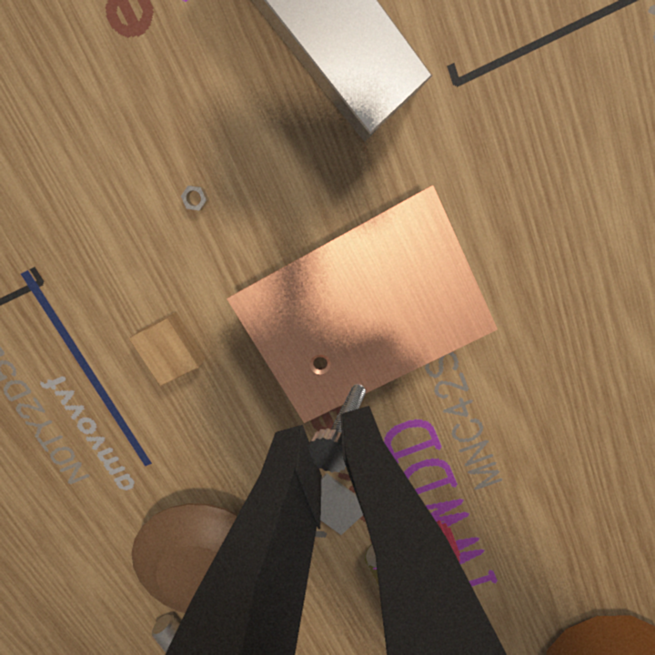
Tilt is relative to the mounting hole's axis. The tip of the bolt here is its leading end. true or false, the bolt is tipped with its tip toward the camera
true
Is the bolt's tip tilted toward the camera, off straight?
Yes.
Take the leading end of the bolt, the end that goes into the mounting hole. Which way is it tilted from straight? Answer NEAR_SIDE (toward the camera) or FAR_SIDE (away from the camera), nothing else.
NEAR_SIDE
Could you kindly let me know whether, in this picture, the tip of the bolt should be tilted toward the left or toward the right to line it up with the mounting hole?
The tip should be tilted toward the left.
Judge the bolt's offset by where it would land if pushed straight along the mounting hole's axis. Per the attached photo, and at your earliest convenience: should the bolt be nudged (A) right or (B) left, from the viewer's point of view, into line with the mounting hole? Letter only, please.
B
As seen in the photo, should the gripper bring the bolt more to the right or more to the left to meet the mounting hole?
It should bring it more to the left.
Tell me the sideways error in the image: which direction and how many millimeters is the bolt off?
Right, 15.5 mm
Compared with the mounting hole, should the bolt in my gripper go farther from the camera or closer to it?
It should go closer to the camera.
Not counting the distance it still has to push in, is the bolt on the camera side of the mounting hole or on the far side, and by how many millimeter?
On the far side, 4.5 mm.
